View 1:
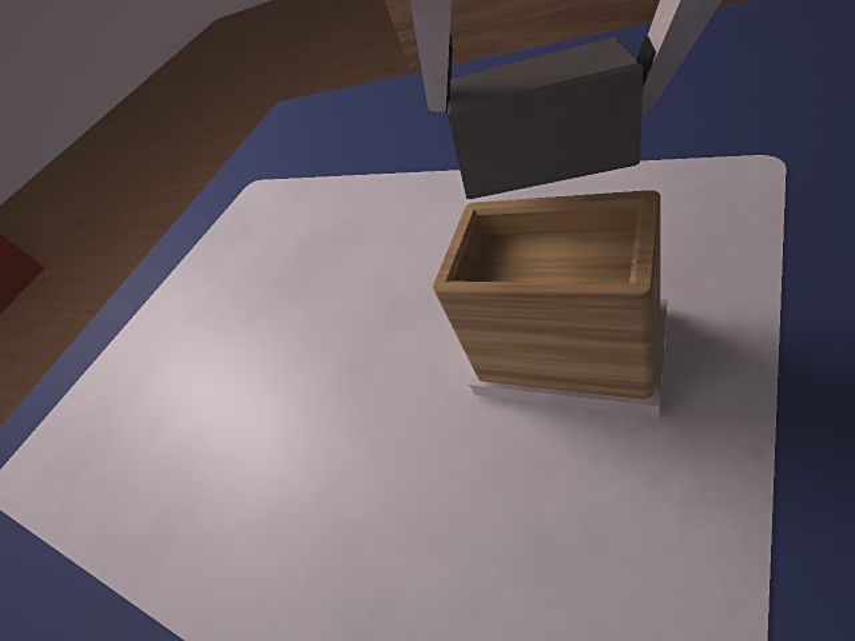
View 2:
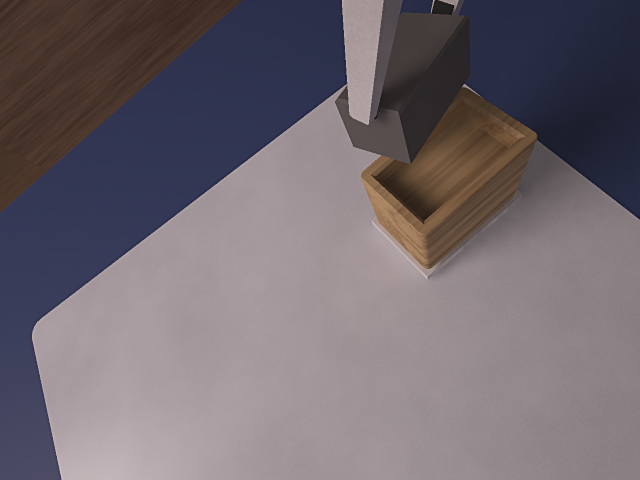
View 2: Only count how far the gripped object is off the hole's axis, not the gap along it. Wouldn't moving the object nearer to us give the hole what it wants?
Yes
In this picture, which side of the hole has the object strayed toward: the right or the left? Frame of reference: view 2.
It has strayed toward the left.
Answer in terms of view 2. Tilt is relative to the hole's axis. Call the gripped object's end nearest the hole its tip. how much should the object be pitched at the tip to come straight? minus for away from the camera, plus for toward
-8°
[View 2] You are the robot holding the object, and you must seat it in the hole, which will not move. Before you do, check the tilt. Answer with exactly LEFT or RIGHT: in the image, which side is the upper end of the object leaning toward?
LEFT
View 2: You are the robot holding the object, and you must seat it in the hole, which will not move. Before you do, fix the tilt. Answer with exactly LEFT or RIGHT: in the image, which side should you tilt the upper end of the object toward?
RIGHT
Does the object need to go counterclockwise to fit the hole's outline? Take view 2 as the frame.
No
